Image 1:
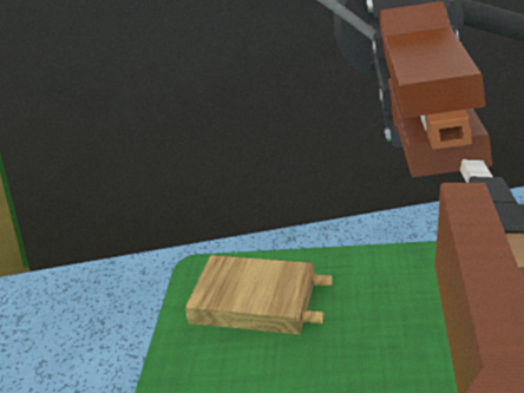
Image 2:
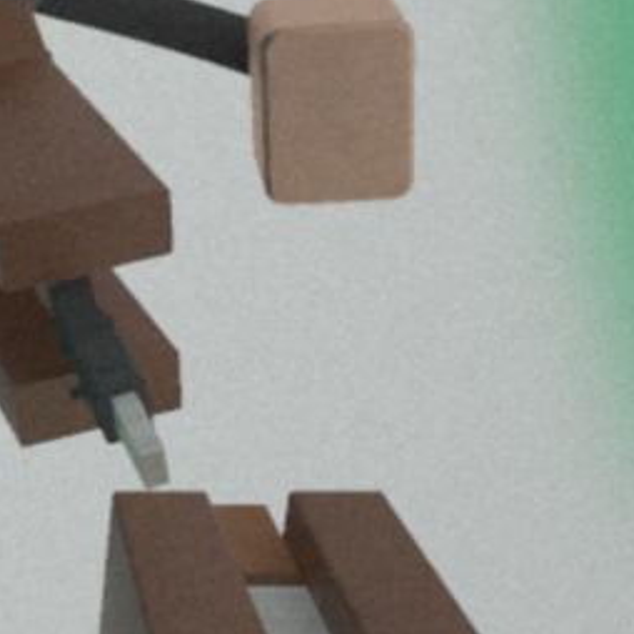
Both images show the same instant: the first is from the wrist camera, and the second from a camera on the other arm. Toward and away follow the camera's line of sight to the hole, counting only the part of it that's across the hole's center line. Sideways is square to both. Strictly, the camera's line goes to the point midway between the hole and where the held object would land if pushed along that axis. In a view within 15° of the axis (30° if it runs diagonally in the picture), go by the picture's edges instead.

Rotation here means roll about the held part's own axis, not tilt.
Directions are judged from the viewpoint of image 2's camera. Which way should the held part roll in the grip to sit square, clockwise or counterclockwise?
Clockwise
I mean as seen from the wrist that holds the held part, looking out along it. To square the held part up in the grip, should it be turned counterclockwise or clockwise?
Counterclockwise
